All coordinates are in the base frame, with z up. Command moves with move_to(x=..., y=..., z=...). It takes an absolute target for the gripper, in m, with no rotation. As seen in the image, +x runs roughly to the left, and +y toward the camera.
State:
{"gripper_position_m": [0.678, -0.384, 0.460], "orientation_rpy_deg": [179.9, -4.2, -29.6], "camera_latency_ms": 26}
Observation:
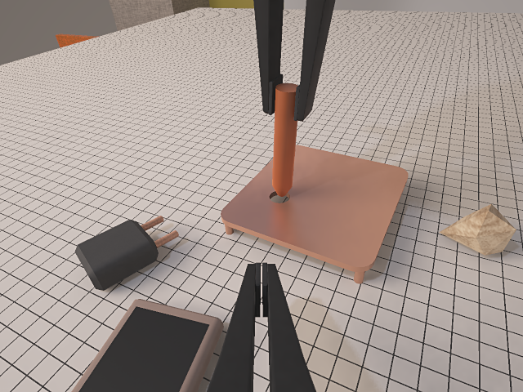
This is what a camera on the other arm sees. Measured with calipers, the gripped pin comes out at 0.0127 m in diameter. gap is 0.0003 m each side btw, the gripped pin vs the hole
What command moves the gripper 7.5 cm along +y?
move_to(x=0.678, y=-0.309, z=0.460)
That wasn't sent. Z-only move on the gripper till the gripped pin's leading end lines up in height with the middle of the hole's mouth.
move_to(x=0.678, y=-0.384, z=0.460)
